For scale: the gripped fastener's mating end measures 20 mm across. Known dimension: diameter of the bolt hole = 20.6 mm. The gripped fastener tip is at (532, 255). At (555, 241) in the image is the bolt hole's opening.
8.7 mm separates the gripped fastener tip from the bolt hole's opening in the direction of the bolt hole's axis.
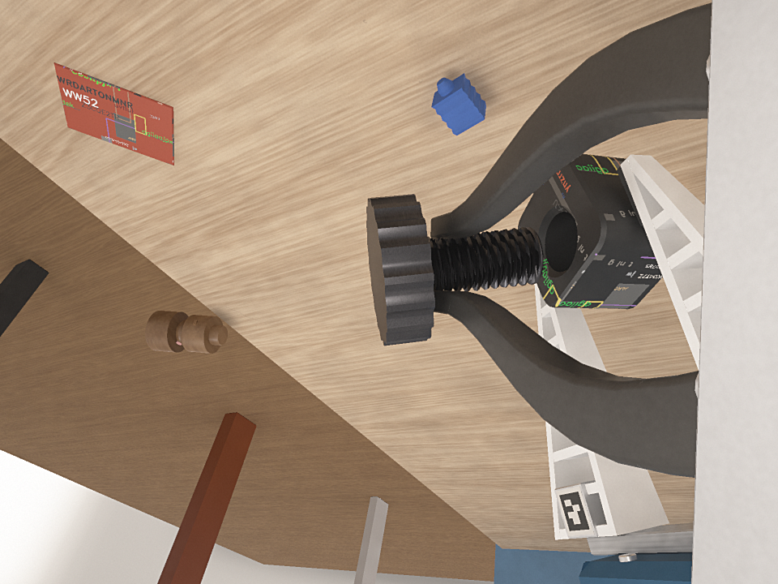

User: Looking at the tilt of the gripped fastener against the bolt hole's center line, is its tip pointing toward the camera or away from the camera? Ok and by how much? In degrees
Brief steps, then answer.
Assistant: If it were straight, the gripped fastener would be seen about 60° from end-on
It's seen about 68° from end-on
Its rear end leans 68 - 60 = 8° away from the camera, so its tip points toward the camera
Final answer: toward, 8°

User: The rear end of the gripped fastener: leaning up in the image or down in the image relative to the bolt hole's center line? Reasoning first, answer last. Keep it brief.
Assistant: Tip at (532, 255)
50 mm back along its center line: (385, 271)
If it were straight, that would be at (388, 248)
The difference has a component of 23.7 px down in the image
At about 3.14 px/mm, that's 23.7 / 3.14 = 7.5 mm
Its rear end leans asin(7.5 / 50) = 9° that way, so its tip points up in the image
Final answer: down

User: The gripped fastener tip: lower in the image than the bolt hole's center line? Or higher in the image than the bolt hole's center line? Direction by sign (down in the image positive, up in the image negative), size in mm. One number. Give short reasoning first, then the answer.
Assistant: Tip at (532, 255), bolt hole at (555, 241)
Gap along the axis ≈ 8.7 mm
Pushed straight in, it lands at (555, 256)
Its miss has a component of 15.1 px down in the image
Scale that way ≈ 2.95 px/mm
Offset = 15.1 / 2.95 = 5.1 mm
Final answer: 5.1

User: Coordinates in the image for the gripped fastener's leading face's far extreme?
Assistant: (522, 254)

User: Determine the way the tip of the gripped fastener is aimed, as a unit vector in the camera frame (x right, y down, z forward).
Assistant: [0.99, -0.11, 0.12]
